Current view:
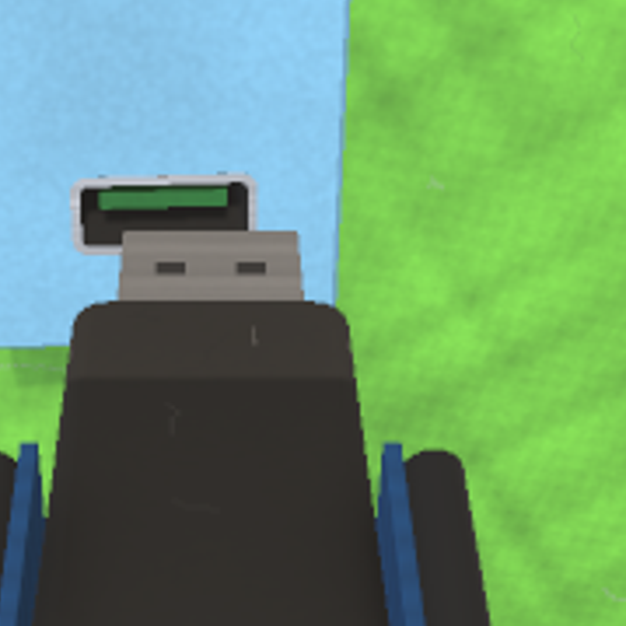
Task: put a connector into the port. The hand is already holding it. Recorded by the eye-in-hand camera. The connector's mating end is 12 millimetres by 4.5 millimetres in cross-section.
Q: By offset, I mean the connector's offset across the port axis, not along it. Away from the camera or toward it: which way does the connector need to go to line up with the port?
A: away

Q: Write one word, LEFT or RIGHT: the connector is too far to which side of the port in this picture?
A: RIGHT

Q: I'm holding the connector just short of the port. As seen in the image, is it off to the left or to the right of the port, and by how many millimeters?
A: To the right, 2.9 mm

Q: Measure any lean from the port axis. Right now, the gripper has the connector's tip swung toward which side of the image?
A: Right

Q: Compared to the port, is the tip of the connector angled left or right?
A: Right.
